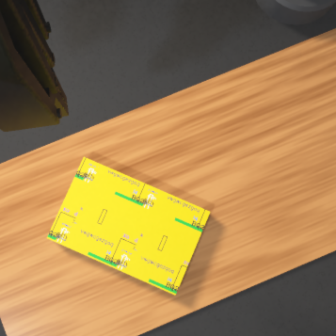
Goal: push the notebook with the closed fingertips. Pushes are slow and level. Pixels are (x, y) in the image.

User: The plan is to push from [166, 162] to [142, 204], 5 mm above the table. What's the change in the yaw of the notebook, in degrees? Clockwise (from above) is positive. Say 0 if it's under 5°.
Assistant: 0
